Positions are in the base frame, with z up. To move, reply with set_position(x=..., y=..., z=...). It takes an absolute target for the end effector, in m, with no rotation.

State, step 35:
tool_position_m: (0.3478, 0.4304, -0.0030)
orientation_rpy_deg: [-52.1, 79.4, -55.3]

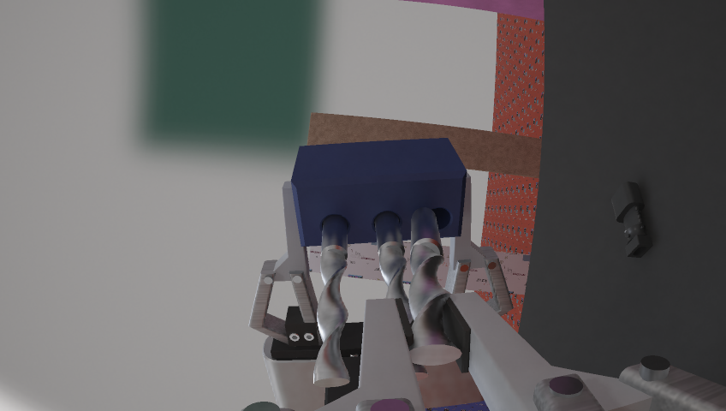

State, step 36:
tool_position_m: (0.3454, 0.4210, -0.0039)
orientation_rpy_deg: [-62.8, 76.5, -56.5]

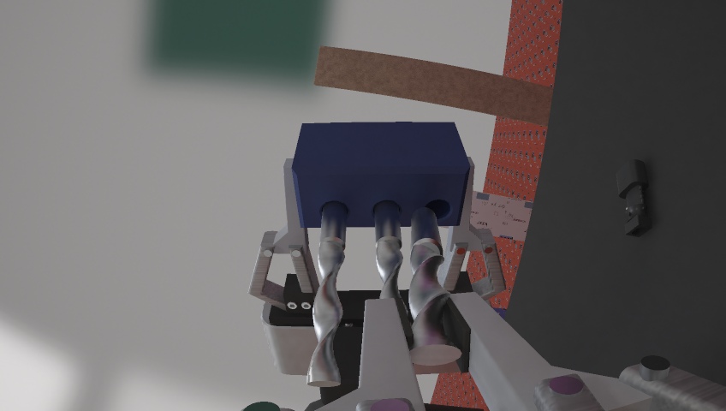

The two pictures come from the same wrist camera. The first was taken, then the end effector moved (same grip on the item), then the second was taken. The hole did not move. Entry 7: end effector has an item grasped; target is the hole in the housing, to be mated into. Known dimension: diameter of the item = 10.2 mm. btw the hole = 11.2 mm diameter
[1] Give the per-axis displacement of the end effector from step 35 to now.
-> (-0.0024, -0.0094, -0.0009)
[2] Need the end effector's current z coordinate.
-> -0.0039
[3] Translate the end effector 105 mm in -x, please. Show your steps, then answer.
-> Now at (0.3454, 0.4210, -0.0039)
Move by (-0.1050, 0.0000, 0.0000)
x: 0.3454 - 0.1050 = 0.2404
y: 0.4210 + 0.0000 = 0.4210
z: -0.0039 + 0.0000 = -0.0039
Answer: set_position(x=0.2404, y=0.4210, z=-0.0039)
